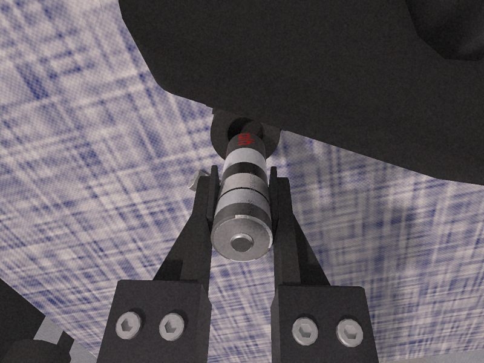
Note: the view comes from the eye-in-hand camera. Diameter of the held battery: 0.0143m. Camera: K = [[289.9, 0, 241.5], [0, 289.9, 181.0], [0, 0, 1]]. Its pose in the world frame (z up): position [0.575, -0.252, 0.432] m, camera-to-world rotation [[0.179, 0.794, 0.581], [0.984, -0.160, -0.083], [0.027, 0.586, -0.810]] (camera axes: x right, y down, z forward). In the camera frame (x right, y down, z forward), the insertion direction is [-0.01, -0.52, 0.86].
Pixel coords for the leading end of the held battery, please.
[246, 150]
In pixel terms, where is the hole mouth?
[245, 135]
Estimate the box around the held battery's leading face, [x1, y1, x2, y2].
[227, 132, 265, 166]
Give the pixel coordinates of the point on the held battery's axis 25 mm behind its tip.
[244, 184]
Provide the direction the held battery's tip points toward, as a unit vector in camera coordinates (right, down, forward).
[0.03, -0.51, 0.86]
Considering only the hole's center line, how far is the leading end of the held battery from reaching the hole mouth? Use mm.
12.9 mm
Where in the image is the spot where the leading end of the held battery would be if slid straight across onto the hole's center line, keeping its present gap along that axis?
[245, 148]
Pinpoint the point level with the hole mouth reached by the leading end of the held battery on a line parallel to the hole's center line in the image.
[245, 137]
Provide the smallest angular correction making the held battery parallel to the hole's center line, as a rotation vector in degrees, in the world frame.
[-2, 1, 0]
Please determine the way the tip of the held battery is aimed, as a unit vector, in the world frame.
[0.10, 0.04, -0.99]
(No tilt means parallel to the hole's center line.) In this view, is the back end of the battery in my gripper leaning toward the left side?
Yes
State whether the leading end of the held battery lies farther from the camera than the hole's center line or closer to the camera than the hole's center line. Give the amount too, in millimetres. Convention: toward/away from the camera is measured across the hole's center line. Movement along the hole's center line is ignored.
0.6 mm farther
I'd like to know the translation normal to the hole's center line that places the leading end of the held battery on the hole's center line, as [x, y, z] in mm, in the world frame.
[-0.6, 0.0, -0.1]
